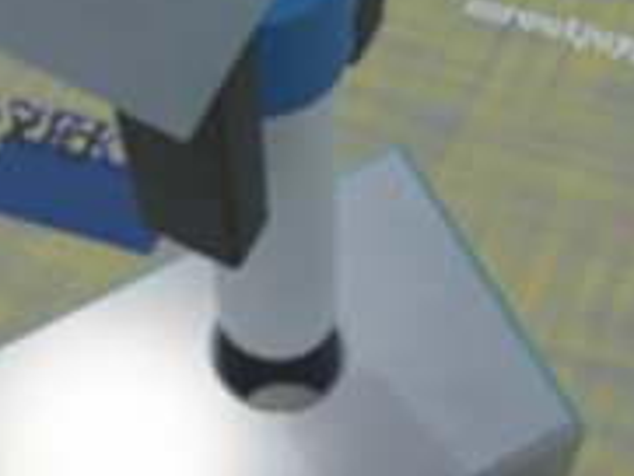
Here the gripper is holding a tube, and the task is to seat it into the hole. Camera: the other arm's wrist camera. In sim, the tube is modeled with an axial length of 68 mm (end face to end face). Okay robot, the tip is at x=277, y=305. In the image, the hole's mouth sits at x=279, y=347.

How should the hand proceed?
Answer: It's lined up and straight, so push it straight in.
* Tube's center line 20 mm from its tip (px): x=270, y=223
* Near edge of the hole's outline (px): x=283, y=406
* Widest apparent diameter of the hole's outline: 126 px
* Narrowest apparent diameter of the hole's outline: 116 px
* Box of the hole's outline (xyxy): [216, 290, 342, 405]
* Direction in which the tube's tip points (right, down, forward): [-0.14, 0.25, 0.96]
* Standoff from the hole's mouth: 12.0 mm
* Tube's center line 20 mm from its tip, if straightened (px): x=271, y=223
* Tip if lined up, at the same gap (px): x=276, y=305
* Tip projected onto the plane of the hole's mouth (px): x=280, y=347
